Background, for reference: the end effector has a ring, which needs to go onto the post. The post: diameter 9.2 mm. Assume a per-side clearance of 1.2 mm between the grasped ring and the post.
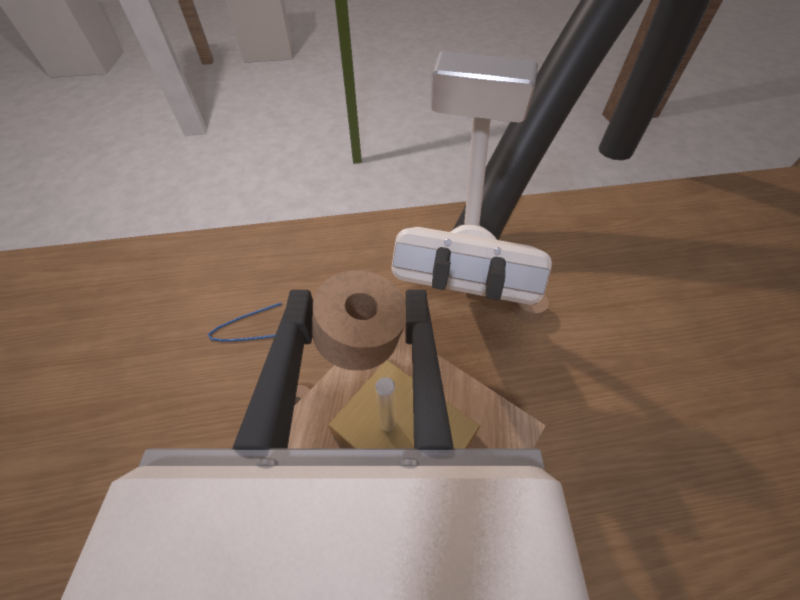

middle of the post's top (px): [385, 385]
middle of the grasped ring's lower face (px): [356, 331]
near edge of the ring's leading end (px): [359, 371]
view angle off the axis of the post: 25 degrees
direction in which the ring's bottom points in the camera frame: [-0.21, 0.59, 0.78]
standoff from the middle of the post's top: 43 mm
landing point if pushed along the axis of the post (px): [364, 380]
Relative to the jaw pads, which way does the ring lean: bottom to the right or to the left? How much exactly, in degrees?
12 degrees left
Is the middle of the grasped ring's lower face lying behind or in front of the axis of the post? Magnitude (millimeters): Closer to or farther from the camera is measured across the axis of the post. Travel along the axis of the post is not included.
4 mm behind
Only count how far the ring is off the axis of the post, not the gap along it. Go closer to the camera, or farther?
Closer.
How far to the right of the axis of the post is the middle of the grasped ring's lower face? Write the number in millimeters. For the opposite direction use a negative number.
-9
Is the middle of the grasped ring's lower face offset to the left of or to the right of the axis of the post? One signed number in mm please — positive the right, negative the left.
-9
